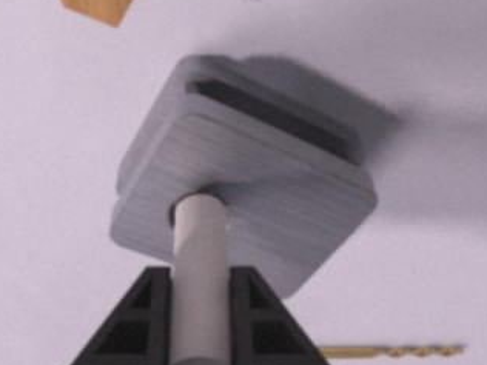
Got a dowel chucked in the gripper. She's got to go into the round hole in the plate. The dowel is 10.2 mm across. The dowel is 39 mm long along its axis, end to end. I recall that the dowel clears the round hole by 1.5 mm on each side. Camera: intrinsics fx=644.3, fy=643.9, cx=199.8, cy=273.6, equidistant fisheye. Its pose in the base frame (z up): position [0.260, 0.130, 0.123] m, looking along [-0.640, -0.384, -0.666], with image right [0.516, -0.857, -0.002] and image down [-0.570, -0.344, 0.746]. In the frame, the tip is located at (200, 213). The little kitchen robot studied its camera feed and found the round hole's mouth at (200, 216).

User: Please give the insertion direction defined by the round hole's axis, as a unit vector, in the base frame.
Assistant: [0.00, 0.00, -1.00]

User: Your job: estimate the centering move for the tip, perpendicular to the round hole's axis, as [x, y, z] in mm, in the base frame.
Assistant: [-4.1, -2.3, 0.0]

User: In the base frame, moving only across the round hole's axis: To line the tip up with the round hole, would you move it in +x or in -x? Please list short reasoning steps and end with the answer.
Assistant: Move right ≈ -0.2 mm, along [0.51, -0.86, 0.00]
Move away from the camera ≈ 4.7 mm, along [-0.86, -0.51, 0.00]
x: -0.2 × 0.51 + 4.7 × -0.86 = -4.1 mm
Final answer: -x

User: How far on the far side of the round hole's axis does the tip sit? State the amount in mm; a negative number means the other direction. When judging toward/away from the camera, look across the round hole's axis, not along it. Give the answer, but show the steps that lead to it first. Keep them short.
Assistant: Tip at (200, 213), round hole at (200, 216)
Gap along the axis ≈ 4.1 mm
Pushed straight in, it lands at (201, 200)
Its miss has a component of 16.5 px toward the camera
Scale that way ≈ 3.51 px/mm
Offset = 16.5 / 3.51 = 4.7 mm
Final answer: -4.7
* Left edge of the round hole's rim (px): (169, 216)
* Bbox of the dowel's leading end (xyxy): [176, 194, 225, 231]
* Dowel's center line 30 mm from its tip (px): (200, 330)
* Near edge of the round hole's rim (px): (200, 193)
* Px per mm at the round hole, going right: 4.7
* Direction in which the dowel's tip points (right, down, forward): [0.00, -0.73, 0.68]
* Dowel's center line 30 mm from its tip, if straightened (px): (200, 333)
